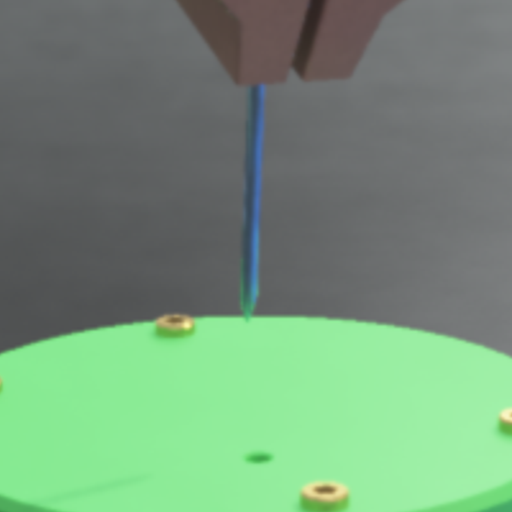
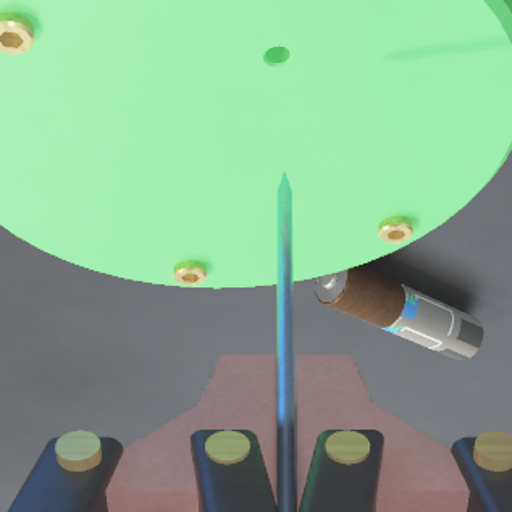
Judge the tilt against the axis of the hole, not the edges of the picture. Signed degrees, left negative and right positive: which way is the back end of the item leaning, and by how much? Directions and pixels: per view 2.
-3°
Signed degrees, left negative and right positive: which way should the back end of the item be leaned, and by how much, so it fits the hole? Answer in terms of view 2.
+3°
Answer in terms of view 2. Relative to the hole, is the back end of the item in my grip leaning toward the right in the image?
No
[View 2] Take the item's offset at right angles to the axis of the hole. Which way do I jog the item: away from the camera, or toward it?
toward
